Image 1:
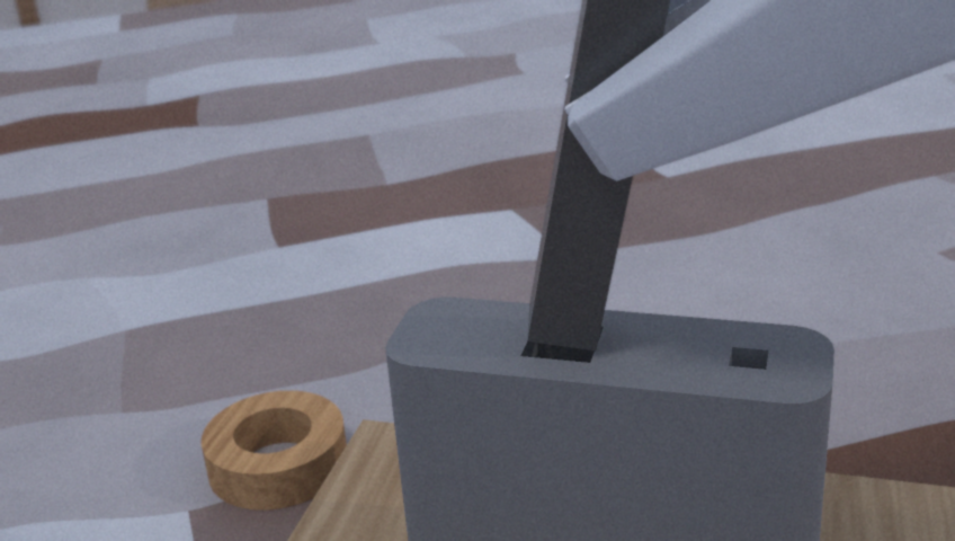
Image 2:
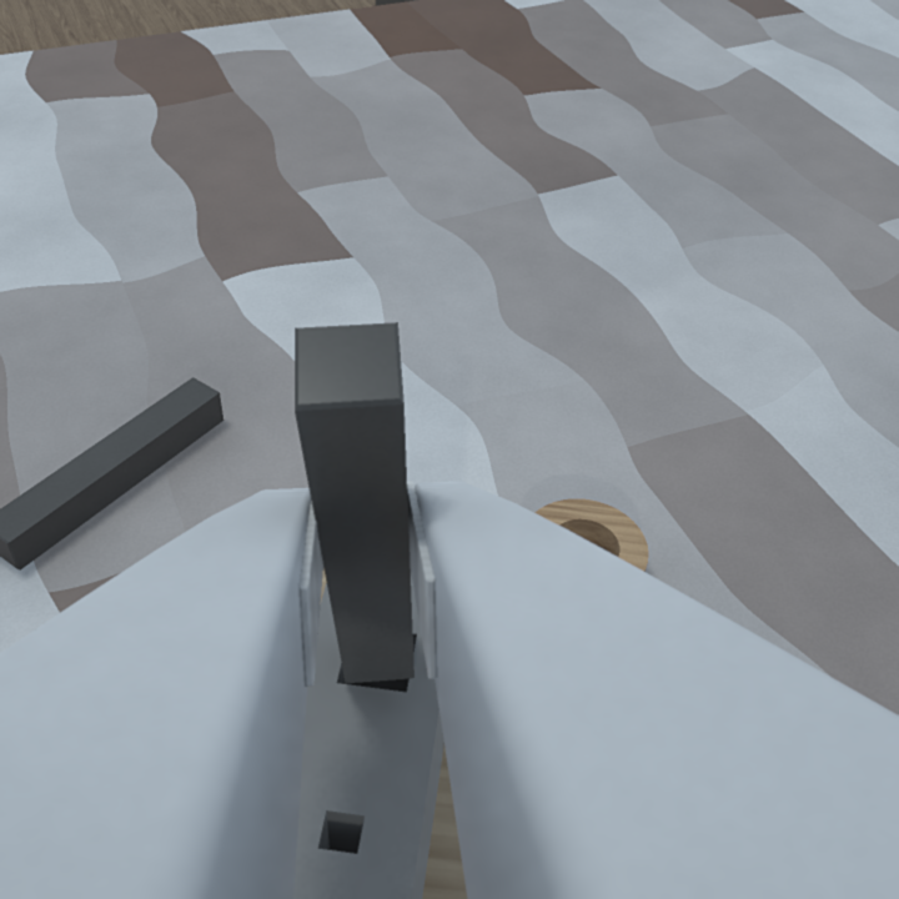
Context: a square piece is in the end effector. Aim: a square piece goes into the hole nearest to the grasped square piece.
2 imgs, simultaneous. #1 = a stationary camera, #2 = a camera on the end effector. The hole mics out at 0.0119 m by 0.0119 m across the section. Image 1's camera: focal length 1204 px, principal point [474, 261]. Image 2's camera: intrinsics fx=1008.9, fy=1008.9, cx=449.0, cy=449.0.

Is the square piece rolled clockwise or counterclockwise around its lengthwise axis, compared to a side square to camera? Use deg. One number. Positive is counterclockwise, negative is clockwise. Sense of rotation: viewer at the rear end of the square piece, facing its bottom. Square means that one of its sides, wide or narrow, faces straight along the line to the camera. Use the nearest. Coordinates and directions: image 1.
+6

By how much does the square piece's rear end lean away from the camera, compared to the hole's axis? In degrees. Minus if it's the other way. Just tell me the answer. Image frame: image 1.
-3

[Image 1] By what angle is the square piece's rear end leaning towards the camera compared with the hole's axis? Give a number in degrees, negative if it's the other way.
+3

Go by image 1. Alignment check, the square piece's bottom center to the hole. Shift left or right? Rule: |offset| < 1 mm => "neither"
neither

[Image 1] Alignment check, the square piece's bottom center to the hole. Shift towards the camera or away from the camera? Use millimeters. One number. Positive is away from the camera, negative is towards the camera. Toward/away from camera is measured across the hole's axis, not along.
-0.1

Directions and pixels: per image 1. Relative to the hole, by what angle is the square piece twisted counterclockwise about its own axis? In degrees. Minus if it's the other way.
+12

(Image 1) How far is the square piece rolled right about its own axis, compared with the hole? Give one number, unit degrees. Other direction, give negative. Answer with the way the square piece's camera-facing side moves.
+12

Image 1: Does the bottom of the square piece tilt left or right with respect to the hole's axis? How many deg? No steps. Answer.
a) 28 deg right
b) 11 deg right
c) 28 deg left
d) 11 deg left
d

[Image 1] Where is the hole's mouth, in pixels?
[562, 341]

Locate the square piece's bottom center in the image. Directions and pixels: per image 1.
[561, 329]

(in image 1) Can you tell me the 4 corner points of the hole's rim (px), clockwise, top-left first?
[536, 320], [603, 326], [590, 362], [520, 356]

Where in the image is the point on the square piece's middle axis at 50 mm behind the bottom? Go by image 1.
[614, 51]

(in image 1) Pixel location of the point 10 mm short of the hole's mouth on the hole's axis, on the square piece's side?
[560, 289]

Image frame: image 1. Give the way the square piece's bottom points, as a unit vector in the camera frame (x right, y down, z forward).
[-0.12, 0.85, 0.51]

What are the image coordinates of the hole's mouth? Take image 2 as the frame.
[377, 658]

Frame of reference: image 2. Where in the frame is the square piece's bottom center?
[378, 649]

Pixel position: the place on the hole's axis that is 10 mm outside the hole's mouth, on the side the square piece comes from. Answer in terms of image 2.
[377, 623]

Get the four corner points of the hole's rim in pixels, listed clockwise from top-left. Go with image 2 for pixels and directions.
[350, 625], [417, 633], [406, 692], [336, 683]

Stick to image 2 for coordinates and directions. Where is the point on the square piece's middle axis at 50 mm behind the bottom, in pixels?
[361, 493]

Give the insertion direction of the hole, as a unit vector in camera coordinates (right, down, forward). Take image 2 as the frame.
[-0.04, 0.72, 0.70]

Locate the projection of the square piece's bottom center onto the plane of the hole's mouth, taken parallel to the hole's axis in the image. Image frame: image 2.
[378, 657]

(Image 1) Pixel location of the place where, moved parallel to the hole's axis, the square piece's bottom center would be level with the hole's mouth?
[562, 340]
